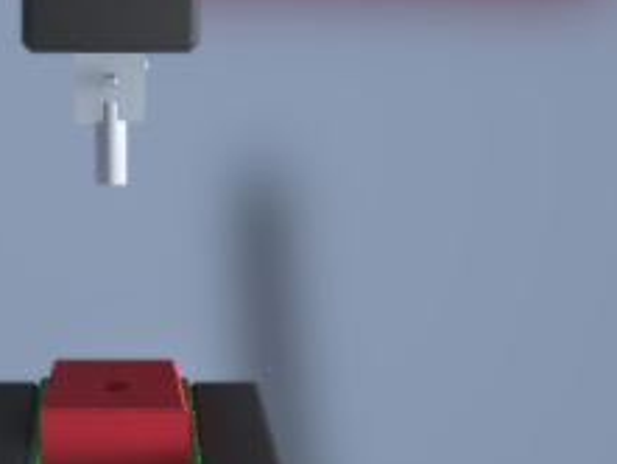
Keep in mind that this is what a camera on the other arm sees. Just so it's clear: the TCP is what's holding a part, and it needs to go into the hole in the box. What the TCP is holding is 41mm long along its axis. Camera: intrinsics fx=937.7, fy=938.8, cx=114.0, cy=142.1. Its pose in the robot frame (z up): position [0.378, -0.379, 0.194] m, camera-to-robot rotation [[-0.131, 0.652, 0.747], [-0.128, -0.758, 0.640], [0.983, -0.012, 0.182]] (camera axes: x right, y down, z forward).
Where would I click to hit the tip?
(110, 183)
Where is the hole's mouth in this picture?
(114, 386)
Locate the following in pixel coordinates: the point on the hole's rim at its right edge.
(130, 386)
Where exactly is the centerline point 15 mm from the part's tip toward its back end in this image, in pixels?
(109, 83)
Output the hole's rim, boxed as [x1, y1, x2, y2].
[97, 382, 130, 391]
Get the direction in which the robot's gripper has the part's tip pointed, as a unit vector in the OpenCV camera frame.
[0.00, 0.99, 0.10]
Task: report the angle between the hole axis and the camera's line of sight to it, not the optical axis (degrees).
74°
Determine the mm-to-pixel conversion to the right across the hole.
6.7
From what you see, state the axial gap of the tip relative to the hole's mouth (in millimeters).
30 mm
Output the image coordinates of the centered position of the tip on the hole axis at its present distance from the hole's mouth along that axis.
(114, 184)
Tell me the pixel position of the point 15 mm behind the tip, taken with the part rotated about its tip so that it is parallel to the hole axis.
(110, 83)
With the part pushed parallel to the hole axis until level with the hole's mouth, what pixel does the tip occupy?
(110, 381)
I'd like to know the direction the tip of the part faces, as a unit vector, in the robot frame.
[0.72, -0.69, 0.01]
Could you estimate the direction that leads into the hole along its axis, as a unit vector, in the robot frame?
[0.66, -0.75, -0.01]
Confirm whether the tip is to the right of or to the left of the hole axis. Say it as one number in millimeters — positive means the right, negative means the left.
-1
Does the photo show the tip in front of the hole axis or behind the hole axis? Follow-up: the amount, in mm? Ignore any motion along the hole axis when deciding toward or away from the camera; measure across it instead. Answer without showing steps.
behind, 3 mm
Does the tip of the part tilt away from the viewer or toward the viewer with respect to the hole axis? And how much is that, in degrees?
away, 5°
